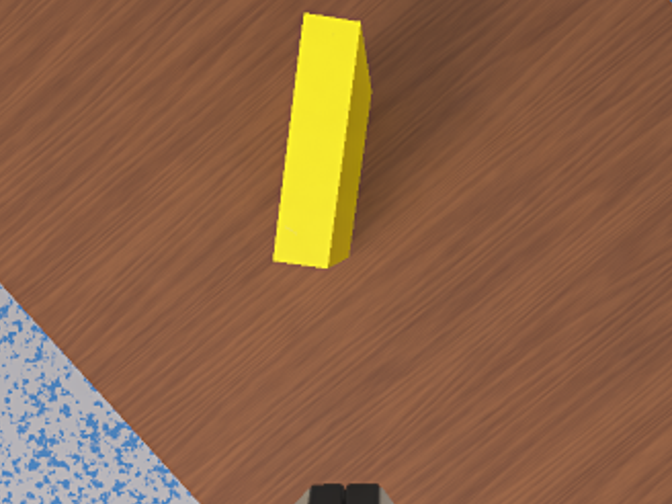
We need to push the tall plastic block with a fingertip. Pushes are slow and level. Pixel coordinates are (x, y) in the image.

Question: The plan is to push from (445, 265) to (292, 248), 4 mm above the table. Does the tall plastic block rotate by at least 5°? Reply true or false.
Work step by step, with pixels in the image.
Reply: In the image, it goes mostly left.
The center of mass is at (331, 160). Projected to the push's height, it's at (340, 171).
The push's line passes below the center of mass.
Pushing left, below the center of mass, turns it clockwise.
Answer: true
